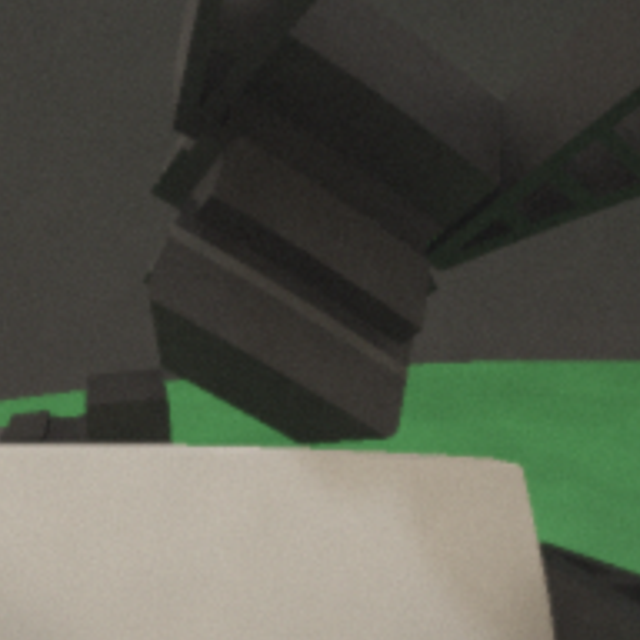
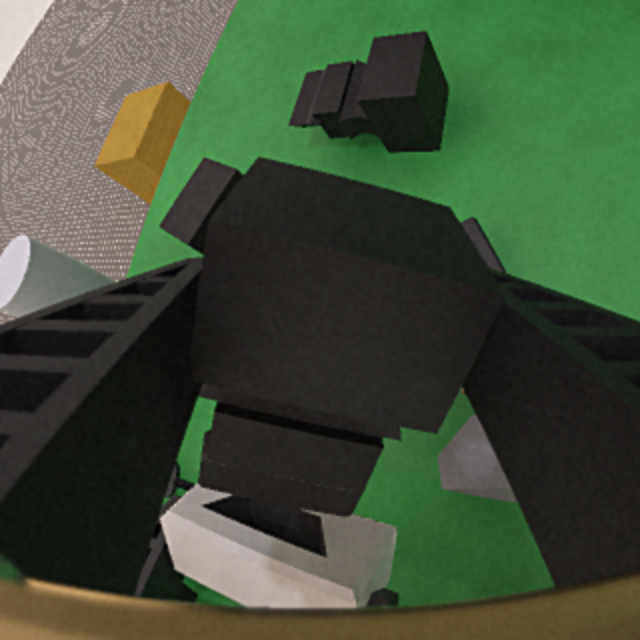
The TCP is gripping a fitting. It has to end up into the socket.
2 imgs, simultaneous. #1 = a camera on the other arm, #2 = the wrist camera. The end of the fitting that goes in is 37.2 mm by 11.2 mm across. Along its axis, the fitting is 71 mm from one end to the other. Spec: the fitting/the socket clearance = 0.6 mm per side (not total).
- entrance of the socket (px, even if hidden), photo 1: (223, 505)
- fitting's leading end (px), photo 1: (254, 389)
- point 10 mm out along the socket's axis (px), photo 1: (220, 435)
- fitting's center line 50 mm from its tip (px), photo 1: (321, 164)
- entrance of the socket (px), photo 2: (271, 517)
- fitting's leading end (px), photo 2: (276, 487)
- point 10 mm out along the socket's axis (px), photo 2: (269, 490)
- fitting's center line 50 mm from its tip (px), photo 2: (328, 315)
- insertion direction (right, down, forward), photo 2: [0.00, 0.92, 0.40]
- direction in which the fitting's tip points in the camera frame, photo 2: [-0.24, 0.83, 0.50]
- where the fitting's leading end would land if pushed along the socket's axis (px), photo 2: (279, 528)
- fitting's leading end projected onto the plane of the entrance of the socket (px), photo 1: (260, 494)
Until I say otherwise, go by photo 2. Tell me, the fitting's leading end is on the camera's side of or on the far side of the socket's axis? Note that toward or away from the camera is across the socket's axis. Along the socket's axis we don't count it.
camera's side
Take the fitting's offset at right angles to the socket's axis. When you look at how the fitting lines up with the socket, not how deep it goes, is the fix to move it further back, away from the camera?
Yes
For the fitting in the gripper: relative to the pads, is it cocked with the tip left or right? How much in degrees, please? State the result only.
left, 13°
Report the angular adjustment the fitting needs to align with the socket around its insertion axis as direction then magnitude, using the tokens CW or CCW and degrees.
CW 25
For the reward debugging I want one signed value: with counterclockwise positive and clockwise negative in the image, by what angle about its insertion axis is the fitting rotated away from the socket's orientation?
25°
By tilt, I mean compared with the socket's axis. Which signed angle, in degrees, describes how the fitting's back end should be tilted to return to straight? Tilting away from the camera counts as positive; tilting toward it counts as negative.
+9°
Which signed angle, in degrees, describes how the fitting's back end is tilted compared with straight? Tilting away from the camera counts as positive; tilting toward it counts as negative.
-9°
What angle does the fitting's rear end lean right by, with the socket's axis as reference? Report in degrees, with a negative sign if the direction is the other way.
13
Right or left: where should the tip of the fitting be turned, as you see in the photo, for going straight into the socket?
right
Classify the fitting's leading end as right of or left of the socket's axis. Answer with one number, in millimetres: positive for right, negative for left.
1.9
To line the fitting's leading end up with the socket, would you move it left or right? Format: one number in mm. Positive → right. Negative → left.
-1.9
